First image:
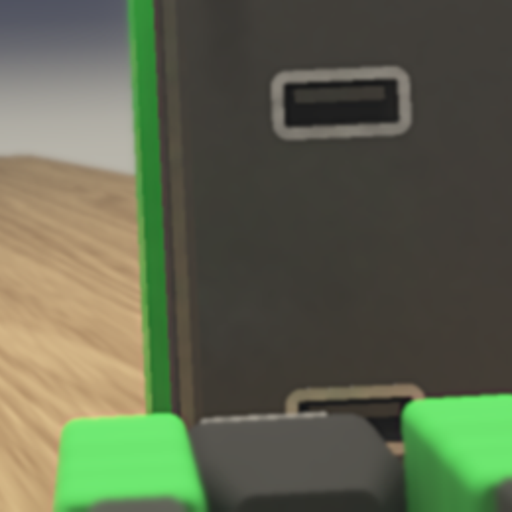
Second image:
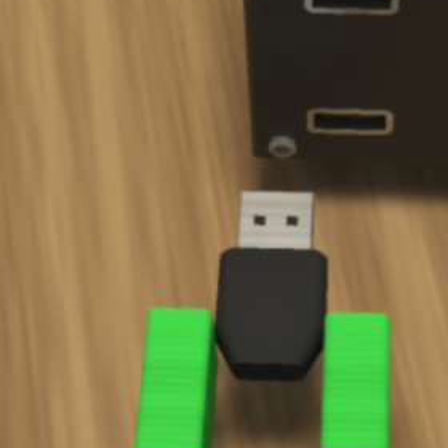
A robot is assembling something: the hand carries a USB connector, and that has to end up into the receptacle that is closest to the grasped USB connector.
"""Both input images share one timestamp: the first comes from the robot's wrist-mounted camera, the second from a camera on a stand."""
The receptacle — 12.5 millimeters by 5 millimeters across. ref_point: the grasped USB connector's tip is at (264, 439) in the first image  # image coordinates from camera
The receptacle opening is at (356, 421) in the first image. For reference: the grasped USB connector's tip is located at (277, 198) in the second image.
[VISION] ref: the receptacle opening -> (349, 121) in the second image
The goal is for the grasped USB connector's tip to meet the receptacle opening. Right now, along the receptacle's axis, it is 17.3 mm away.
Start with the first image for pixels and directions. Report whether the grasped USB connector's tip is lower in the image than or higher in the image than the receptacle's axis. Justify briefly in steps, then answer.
Tip at (264, 439), receptacle at (356, 421)
Gap along the axis ≈ 17.3 mm
Pushed straight in, it lands at (247, 402)
Its miss has a component of 18.5 px toward the top of the picture
Scale that way ≈ 9.48 px/mm
Offset = 18.5 / 9.48 = 2.0 mm
Answer: Higher
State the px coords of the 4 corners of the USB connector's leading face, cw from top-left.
(200, 419), (326, 412), (328, 459), (203, 466)
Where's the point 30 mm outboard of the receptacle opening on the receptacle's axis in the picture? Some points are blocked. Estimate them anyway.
(412, 494)
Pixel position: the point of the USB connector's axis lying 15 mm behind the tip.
(283, 477)
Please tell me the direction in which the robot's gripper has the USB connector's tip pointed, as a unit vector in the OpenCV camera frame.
[-0.01, 0.03, 1.00]
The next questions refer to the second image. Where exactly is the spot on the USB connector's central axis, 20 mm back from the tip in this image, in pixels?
(271, 305)
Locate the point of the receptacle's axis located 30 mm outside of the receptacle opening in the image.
(345, 275)
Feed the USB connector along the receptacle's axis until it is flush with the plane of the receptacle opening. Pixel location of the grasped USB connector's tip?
(282, 111)
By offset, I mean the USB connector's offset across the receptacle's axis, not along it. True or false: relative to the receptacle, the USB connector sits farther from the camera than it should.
False
